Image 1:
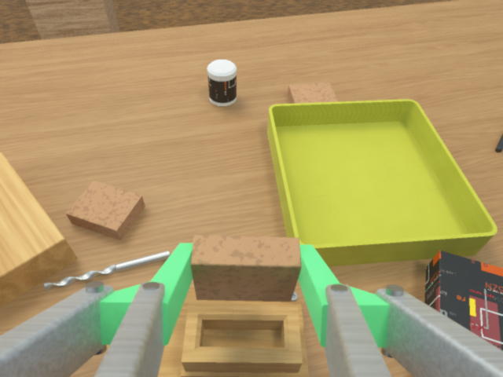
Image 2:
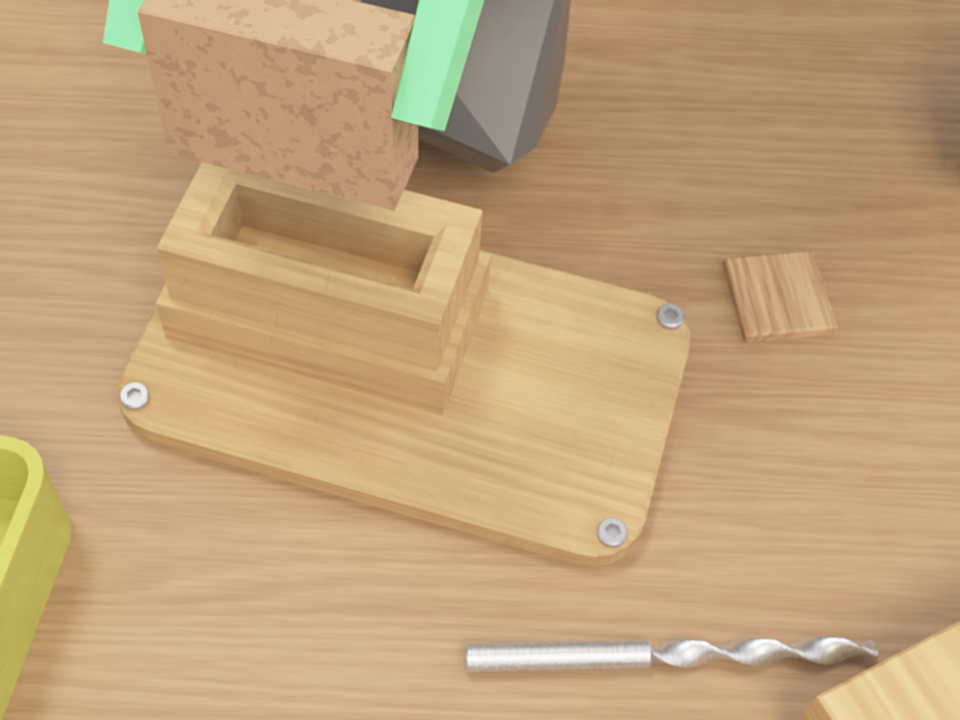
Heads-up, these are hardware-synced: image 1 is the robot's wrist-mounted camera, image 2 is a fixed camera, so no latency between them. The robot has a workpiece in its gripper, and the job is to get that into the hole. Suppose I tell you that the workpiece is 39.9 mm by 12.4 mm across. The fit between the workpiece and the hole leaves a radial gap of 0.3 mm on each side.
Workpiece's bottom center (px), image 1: [244, 287]
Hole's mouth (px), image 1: [242, 331]
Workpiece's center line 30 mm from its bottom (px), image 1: [246, 253]
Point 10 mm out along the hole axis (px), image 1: [242, 324]
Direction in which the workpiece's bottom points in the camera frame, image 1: [-0.04, 0.63, 0.77]
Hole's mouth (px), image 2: [321, 229]
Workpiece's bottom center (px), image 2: [294, 156]
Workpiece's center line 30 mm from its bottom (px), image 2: [278, 23]
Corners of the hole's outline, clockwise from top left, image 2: [234, 177], [434, 229], [413, 283], [208, 228]
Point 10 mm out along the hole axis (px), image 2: [319, 196]
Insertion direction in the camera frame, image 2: [-0.04, 0.53, 0.85]
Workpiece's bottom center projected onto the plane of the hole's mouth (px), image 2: [305, 262]
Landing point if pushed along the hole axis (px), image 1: [243, 314]

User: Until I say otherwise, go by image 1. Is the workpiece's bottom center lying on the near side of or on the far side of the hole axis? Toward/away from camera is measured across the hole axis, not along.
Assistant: Far side

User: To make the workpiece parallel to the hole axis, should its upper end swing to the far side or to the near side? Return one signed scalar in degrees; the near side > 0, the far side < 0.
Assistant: -1

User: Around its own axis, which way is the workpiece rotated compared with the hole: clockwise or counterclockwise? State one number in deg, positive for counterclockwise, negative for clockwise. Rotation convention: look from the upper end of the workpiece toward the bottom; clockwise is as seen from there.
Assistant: 0
